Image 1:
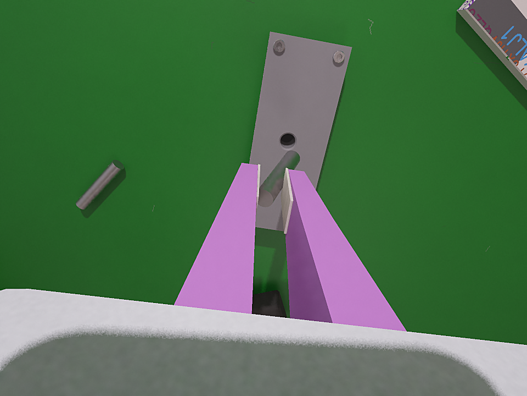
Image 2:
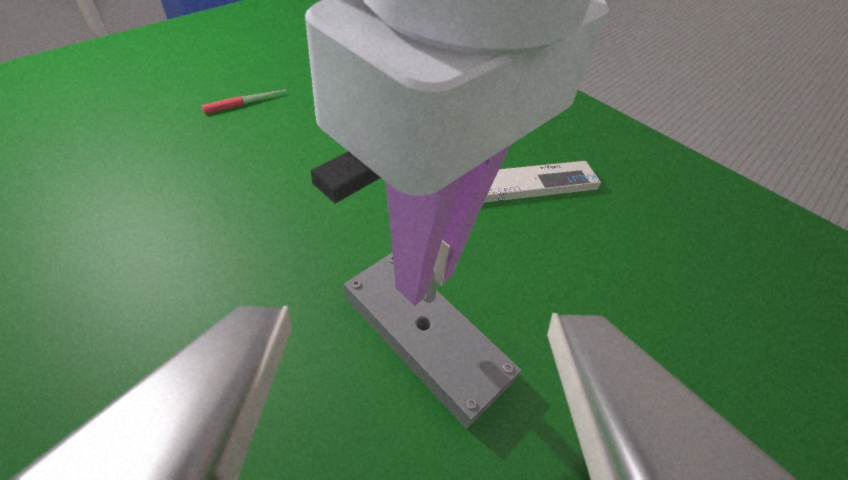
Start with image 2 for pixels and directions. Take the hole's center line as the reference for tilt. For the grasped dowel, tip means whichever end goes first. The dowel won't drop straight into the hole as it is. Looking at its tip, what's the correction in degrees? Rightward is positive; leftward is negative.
-4°
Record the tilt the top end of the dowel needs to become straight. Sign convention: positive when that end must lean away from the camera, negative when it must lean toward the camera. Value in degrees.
20°
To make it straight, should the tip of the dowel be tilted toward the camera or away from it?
The tip should be tilted 20° toward the camera.
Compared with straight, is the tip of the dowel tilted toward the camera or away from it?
The tip is tilted 20° away from the camera.
